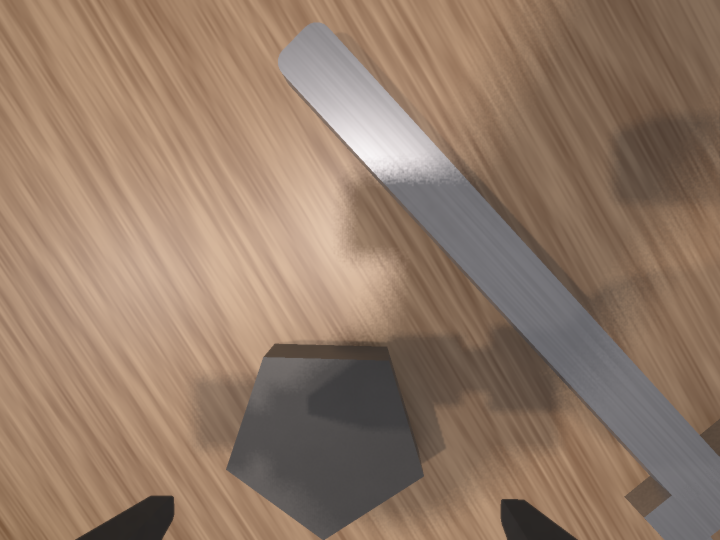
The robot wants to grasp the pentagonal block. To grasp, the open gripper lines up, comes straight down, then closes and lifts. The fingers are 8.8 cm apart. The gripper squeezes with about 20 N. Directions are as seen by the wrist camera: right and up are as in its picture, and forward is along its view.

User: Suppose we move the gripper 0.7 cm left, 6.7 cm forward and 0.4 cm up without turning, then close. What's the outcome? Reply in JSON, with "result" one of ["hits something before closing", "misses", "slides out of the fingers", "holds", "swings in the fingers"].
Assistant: {"result": "holds"}
